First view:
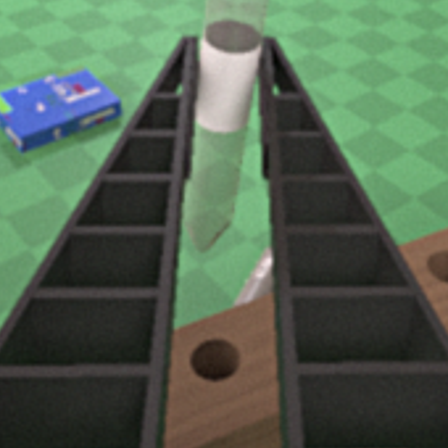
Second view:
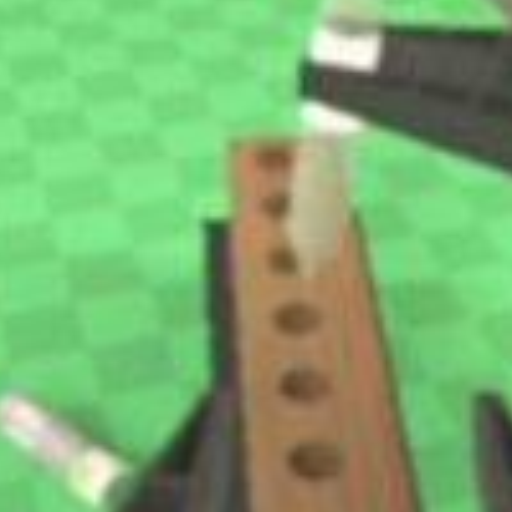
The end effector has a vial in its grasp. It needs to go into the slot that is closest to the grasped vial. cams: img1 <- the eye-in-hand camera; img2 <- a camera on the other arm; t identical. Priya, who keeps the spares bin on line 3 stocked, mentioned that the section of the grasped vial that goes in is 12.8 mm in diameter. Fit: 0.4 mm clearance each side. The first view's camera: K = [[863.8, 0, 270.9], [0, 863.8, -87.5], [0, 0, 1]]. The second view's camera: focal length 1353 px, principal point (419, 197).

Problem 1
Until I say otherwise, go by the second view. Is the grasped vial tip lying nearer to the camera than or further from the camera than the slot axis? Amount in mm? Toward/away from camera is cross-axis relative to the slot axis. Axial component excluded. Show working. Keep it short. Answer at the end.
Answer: The second view: tip at (310, 273), slot at (306, 384)
The first view: tip at (202, 247), slot at (215, 359)
Let g be the gap along the axis, d the offset away from the second view's camera, and s the offset to the right in the second view
s ≈ 0.8 mm
In the second view it looks 25.8 mm out along the axis: 0.73 g + 0.69 d = 25.8
In the first view it looks -3.5 mm across the axis (right is positive): 0.95 d + 0.31 s = -3.5
Solving: g = 39.1 mm, d = -3.9 mm
Final answer: nearer, 3.9 mm
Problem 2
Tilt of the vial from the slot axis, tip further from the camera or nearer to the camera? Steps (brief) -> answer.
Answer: If it were straight, the vial would be seen about 51° from end-on
It's seen about 56° from end-on
Its back end leans 56 - 51 = 5° further from the camera, so its tip points nearer to the camera
Final answer: nearer
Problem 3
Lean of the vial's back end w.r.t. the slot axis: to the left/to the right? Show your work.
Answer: Tip at (310, 273)
50 mm back along its center line: (339, 83)
If it were straight, that would be at (311, 90)
The difference has a component of 28.9 px to the right
At about 4.72 px/mm, that's 28.9 / 4.72 = 6.1 mm
Its back end leans asin(6.1 / 50) = 7° that way, so its tip points to the left
Final answer: right
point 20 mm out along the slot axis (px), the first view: (215, 301)
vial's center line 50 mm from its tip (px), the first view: (225, 85)
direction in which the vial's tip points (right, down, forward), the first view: [-0.14, 0.89, 0.43]
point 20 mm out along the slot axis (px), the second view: (306, 325)
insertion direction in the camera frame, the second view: [-0.05, 0.81, 0.58]
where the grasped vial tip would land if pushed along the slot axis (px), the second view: (309, 395)
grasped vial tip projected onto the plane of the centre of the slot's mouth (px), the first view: (202, 366)
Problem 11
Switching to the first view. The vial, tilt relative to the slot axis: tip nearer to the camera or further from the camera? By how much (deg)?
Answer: further, 5 degrees
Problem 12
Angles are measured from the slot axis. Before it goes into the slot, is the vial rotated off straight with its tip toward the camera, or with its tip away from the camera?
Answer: It's rotated with its tip away from the camera.
